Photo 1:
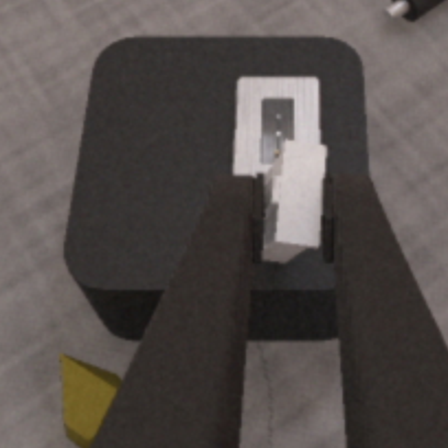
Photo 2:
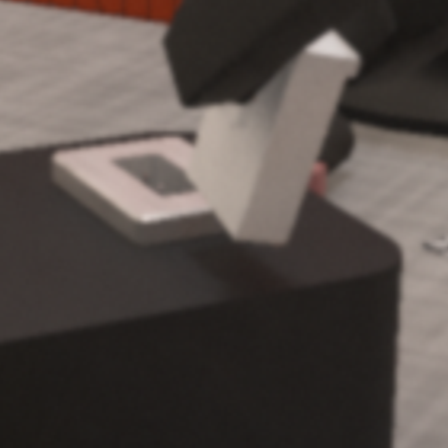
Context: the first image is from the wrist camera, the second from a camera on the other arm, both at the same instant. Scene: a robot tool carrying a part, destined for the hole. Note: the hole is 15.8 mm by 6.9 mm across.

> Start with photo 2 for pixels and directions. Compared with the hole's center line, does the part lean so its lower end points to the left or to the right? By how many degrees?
17° left

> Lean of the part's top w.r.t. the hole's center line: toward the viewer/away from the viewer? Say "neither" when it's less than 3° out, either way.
Toward

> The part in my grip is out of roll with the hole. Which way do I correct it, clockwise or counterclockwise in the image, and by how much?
Counterclockwise, by 4°.

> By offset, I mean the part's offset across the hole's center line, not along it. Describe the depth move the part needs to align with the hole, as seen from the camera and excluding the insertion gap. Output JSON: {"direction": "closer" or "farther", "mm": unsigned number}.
{"direction": "farther", "mm": 19}

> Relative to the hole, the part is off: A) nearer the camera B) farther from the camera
A

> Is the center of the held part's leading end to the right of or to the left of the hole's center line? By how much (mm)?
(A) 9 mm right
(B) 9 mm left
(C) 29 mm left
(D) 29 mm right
A

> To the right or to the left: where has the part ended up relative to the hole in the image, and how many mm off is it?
To the right, 9 mm

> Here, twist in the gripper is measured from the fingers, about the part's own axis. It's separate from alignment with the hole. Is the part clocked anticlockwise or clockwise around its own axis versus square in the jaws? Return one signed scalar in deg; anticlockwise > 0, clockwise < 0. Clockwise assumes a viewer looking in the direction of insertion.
-5
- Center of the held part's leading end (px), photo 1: (273, 219)
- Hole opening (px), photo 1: (277, 130)
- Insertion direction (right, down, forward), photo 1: [0.00, 0.55, 0.83]
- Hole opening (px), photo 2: (159, 174)
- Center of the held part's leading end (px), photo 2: (234, 209)
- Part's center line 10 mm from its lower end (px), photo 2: (261, 129)
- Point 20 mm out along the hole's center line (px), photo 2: (158, 11)
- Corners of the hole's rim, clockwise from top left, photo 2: (106, 159), (157, 152), (214, 189), (161, 197)
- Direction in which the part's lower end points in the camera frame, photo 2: [-0.32, 0.83, 0.45]
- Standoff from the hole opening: 2 mm
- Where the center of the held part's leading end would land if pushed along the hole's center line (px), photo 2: (234, 227)
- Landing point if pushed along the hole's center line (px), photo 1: (273, 224)

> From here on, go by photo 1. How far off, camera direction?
21 mm too close to the camera.

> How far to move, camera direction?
21 mm away from the camera.

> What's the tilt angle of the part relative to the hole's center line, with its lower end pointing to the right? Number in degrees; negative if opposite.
-12

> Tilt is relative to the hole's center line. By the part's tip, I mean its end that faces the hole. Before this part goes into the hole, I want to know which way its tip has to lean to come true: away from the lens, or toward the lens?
Toward the lens

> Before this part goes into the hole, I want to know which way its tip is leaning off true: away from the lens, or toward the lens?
Away from the lens
